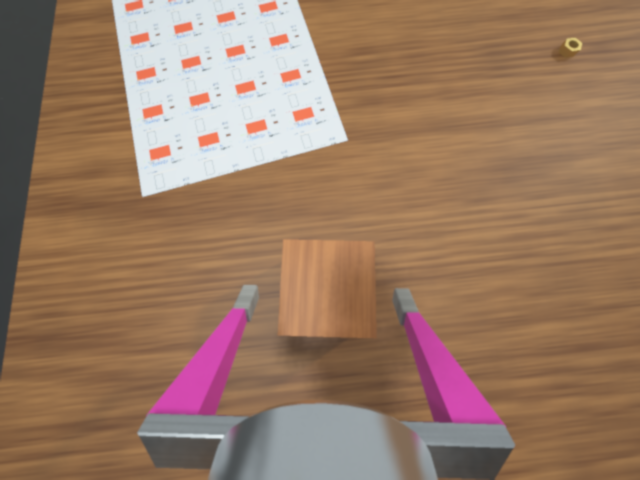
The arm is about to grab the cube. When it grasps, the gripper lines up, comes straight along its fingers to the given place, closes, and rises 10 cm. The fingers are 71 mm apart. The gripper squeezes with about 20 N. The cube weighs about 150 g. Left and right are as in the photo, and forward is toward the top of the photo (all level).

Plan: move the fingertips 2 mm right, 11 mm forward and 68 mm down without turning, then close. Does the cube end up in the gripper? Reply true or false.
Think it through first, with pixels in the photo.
Open fingertips: [282, 280] and [372, 282]
Their height above the table: 30 mm
Way in: clear.
The fingers overlap it by 45 mm from their tips.
Width at the pads: 62 mm
Once gripped, the pads press on it head-on.
Weight: about 150 g
Center of mass: [327, 289]
The pads can hold that.
Answer: true

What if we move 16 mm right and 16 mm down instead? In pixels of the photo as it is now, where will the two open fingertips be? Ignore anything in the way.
[292, 292] and [414, 295]

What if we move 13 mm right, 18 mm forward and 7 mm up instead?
[281, 255] and [418, 257]

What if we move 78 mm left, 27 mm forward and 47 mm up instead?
[34, 217] and [215, 220]

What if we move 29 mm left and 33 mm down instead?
[227, 293] and [335, 296]

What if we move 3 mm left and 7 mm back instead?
[251, 305] and [387, 308]

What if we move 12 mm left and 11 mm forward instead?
[238, 271] and [370, 274]

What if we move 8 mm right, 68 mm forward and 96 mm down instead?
[295, 221] and [371, 222]
